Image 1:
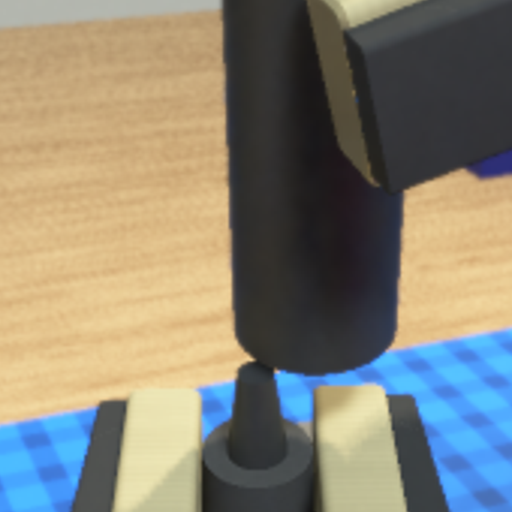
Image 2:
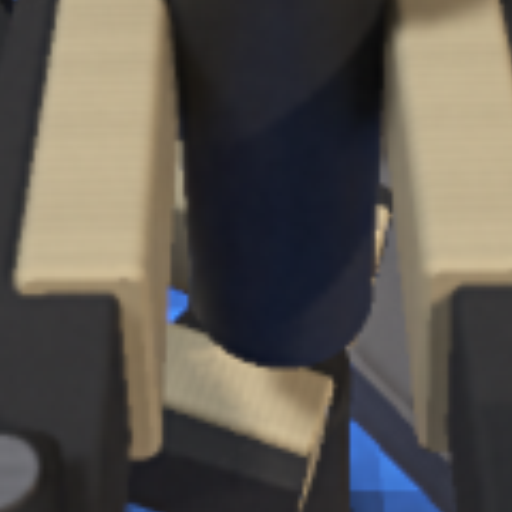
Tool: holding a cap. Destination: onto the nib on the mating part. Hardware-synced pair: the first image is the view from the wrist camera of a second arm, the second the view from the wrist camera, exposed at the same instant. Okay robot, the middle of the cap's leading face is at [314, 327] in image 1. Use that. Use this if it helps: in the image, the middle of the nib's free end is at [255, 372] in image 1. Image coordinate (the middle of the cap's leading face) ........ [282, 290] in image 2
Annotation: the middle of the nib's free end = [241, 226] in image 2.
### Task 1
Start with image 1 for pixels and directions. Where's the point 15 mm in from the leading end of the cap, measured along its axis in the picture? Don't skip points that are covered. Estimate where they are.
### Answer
[316, 190]
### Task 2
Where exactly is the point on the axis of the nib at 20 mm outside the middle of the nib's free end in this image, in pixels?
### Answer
[251, 183]
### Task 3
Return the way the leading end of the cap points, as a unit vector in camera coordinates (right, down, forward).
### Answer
[0.03, 0.81, 0.59]
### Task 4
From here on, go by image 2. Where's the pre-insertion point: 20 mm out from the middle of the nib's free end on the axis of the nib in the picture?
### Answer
[234, 79]
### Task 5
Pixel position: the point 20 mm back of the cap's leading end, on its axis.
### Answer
[280, 143]
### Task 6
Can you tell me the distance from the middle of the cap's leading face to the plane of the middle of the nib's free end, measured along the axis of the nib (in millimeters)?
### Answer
0.8
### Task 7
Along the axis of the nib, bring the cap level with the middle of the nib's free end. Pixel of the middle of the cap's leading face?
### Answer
[282, 295]
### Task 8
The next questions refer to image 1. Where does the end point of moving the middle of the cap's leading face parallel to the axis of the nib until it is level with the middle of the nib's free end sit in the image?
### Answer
[314, 334]
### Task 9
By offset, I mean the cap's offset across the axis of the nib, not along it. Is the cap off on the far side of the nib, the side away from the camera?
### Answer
Yes
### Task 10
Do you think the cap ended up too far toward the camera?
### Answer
No
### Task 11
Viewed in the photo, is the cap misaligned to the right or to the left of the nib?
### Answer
Right
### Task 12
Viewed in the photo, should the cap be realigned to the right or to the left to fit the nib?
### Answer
Left
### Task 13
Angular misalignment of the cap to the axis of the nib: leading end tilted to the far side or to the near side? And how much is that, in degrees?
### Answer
0.4° to the near side
